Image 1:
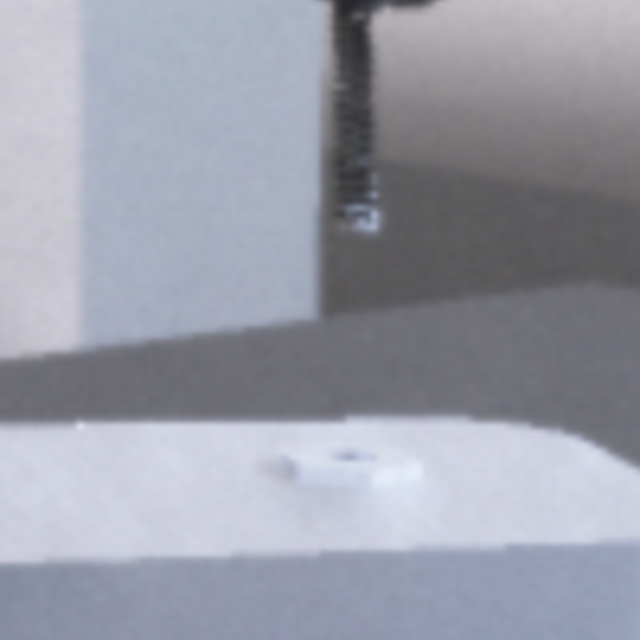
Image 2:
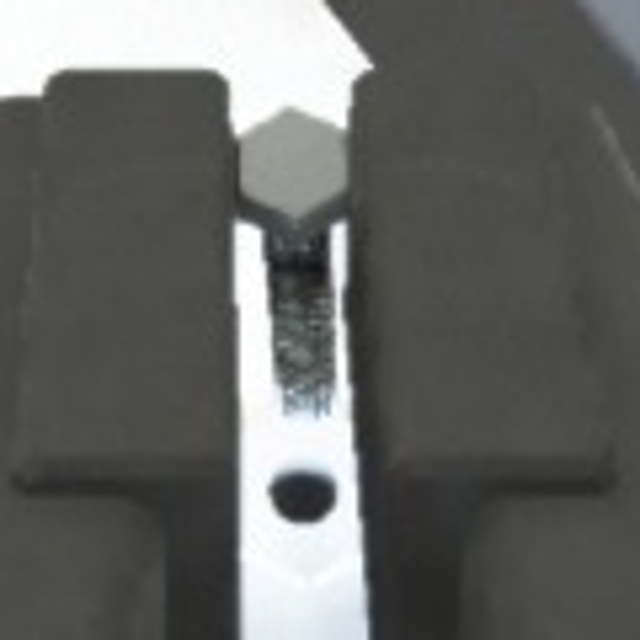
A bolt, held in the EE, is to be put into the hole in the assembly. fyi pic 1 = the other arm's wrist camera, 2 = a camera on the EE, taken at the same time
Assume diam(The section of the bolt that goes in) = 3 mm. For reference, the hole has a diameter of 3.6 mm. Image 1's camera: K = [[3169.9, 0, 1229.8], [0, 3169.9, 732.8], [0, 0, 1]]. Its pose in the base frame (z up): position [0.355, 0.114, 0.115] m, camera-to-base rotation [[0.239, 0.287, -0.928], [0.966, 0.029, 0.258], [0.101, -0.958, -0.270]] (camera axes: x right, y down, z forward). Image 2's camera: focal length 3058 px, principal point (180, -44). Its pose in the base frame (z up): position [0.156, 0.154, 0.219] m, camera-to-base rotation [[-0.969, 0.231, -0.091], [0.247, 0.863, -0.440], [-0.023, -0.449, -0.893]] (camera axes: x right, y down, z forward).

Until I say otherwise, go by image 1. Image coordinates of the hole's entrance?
(349, 455)
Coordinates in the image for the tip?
(356, 225)
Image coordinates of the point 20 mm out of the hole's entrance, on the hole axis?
(357, 150)
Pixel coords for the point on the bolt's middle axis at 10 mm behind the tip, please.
(353, 68)
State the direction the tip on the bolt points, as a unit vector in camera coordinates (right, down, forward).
[-0.06, 0.95, 0.30]
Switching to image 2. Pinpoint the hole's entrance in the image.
(303, 491)
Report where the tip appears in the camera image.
(306, 395)
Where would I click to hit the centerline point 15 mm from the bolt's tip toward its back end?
(298, 267)
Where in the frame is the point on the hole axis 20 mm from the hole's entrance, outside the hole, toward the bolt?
(309, 359)
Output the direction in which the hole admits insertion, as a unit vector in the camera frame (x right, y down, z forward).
[0.02, 0.45, 0.89]
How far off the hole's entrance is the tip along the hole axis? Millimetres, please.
15.2 mm
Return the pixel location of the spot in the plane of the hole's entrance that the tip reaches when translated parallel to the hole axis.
(302, 492)
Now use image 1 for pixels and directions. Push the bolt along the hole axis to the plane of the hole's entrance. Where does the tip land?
(350, 455)
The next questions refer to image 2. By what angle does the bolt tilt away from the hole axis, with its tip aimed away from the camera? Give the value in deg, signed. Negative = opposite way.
-2
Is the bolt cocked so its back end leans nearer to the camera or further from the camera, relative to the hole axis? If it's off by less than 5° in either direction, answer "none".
none
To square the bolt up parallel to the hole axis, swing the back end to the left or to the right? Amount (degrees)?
2° right
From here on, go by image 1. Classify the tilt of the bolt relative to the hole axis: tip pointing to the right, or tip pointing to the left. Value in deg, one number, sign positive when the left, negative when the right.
-2
